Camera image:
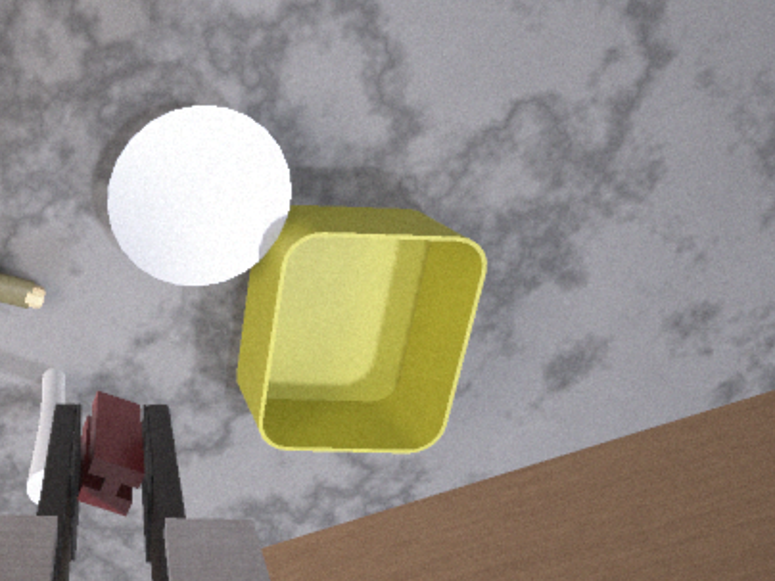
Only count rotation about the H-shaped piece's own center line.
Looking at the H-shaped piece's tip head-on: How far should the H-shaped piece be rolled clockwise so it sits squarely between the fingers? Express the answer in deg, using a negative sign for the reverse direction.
19.8
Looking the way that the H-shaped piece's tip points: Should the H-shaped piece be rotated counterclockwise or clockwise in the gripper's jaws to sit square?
Counterclockwise
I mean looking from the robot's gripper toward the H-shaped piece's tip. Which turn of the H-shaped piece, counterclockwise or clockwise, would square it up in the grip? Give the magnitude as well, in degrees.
Counterclockwise, 19.8°
